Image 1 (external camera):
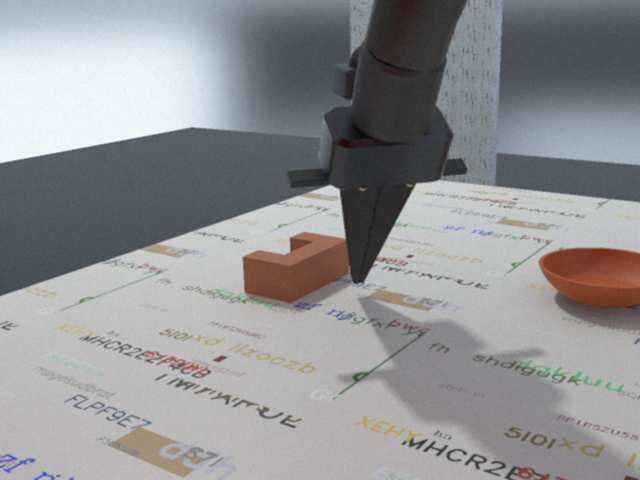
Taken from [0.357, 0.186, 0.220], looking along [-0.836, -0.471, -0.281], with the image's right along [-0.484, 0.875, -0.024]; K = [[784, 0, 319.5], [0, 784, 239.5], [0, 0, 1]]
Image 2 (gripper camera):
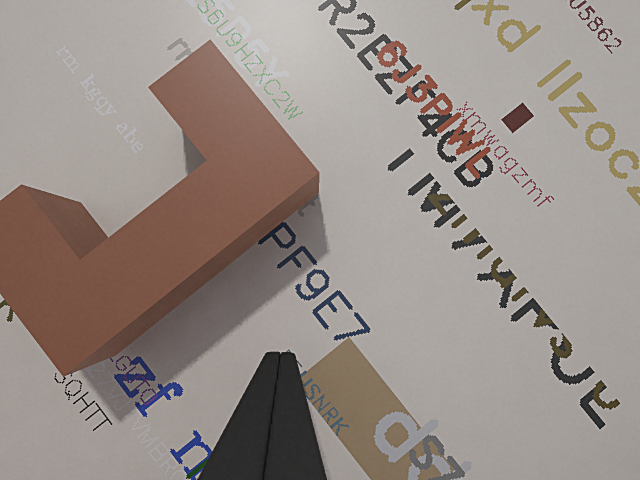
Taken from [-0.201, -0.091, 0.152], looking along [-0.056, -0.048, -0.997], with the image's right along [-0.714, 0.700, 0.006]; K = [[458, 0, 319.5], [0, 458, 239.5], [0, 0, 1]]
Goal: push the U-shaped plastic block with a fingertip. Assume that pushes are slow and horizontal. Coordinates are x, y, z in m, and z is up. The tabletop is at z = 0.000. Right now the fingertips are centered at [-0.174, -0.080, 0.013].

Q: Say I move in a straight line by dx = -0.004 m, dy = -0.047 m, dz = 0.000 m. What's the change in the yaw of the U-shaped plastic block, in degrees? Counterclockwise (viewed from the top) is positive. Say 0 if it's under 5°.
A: 0
